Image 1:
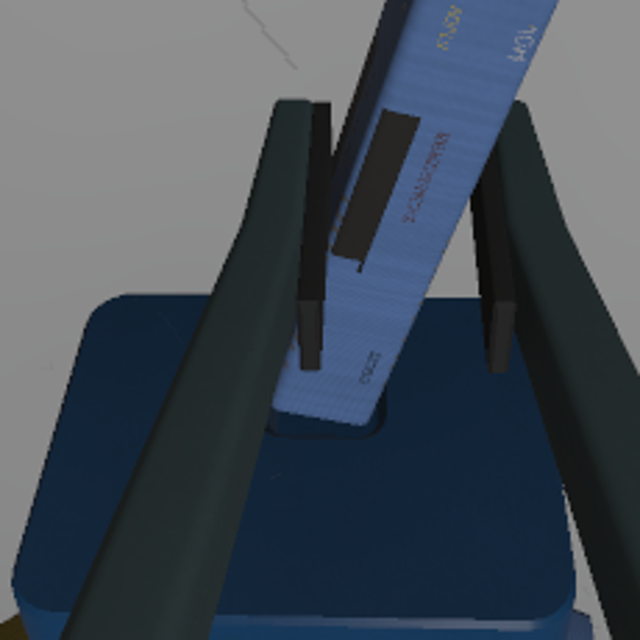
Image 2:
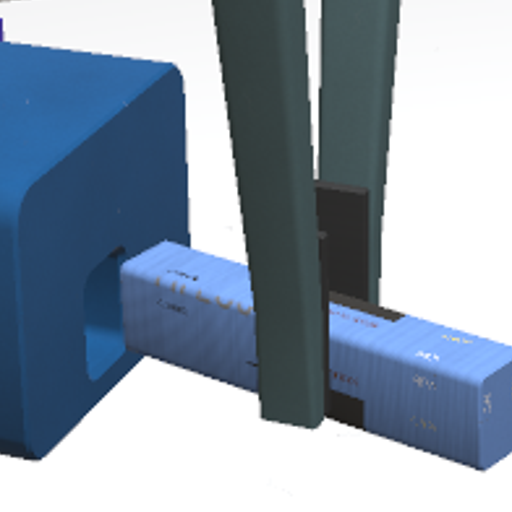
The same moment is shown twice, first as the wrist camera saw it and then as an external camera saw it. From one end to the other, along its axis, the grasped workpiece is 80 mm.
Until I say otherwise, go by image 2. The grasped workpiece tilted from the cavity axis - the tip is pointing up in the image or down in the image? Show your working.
Tip at [146, 294]
50 mm back along its center line: [361, 364]
If it were straight, that would be at [397, 338]
The difference has a component of 32.2 px down in the image
At about 5.54 px/mm, that's 32.2 / 5.54 = 5.8 mm
Its rear end leans asin(5.8 / 50) = 7° that way, so its tip points up in the image
=> up
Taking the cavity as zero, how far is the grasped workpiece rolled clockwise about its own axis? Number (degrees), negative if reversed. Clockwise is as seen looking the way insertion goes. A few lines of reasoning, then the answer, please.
Across its tip, its midline runs from [143, 250] to [148, 338]
Matched to the cavity, that would run from [143, 250] to [148, 338]
So it's rolled about 0°
=> 0
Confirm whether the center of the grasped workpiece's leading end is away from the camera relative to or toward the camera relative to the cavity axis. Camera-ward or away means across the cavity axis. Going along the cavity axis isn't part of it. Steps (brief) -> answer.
Image 2: tip at [146, 294], cavity at [107, 312]
Image 1: tip at [321, 367], cavity at [324, 375]
Let g be the gap along the axis, d the offset away from image 2's camera, and s the offset downward in image 2
s ≈ -4.7 mm
In image 2 it looks 6.7 mm out along the axis: 0.92 g + 0.4 d = 6.7
In image 1 it looks -0.4 mm across the axis (right is positive): -0.84 d + 0.54 s = -0.4
Solving: g = 8.4 mm, d = -2.5 mm
=> toward
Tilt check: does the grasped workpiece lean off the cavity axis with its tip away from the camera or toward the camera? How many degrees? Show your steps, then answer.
If it were straight, the grasped workpiece would be seen about 67° from end-on
It's seen about 53° from end-on
Its rear end leans 67 - 53 = 14° toward the camera, so its tip points away from the camera
=> away, 14°
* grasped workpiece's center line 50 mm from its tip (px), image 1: [422, 110]
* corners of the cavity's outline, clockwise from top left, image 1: [276, 325], [377, 326], [377, 430], [265, 429]
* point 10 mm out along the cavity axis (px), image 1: [323, 332]
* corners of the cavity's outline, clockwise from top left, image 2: [86, 282], [123, 248], [127, 342], [91, 378]
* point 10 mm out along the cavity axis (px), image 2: [154, 321]
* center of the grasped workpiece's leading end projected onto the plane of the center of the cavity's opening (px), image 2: [106, 287]
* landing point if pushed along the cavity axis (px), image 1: [322, 403]
